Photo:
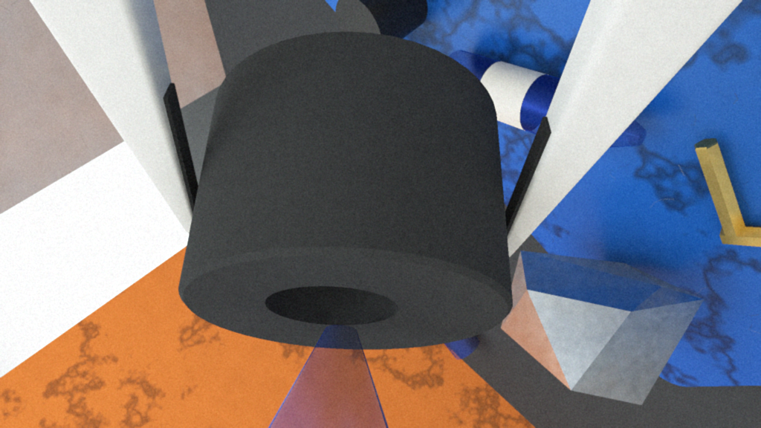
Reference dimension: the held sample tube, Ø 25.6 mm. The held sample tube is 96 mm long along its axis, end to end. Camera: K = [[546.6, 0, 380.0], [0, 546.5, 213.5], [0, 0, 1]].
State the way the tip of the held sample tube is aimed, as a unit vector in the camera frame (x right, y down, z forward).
[0.07, -0.86, 0.50]
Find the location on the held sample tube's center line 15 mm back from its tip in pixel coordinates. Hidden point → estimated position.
(333, 405)
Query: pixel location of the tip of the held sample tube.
(341, 329)
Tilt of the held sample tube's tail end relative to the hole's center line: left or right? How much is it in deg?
left, 3°
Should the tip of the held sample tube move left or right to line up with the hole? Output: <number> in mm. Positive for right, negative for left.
-2.1
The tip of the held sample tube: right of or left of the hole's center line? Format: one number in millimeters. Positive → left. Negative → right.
-2.1
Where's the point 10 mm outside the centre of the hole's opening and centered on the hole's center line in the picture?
(328, 358)
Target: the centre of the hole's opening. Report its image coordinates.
(332, 307)
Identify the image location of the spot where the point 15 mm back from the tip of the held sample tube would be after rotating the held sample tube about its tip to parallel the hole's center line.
(336, 406)
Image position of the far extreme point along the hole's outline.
(331, 324)
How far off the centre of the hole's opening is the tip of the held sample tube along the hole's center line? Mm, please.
2.9 mm
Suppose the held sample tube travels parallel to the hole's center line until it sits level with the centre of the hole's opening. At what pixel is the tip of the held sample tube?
(342, 315)
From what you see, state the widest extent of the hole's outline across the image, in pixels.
133 px
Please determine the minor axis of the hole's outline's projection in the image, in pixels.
38 px
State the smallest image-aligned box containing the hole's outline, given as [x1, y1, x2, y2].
[265, 286, 397, 325]
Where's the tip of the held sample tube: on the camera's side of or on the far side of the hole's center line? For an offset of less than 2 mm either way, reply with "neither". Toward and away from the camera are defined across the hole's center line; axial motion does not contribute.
far side
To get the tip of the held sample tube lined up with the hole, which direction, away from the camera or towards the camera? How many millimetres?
towards, 5.5 mm
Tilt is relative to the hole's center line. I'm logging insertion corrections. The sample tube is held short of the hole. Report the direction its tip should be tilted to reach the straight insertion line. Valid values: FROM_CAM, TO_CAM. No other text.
TO_CAM
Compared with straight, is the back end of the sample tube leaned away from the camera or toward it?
Toward the camera
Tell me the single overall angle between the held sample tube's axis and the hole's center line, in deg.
5°
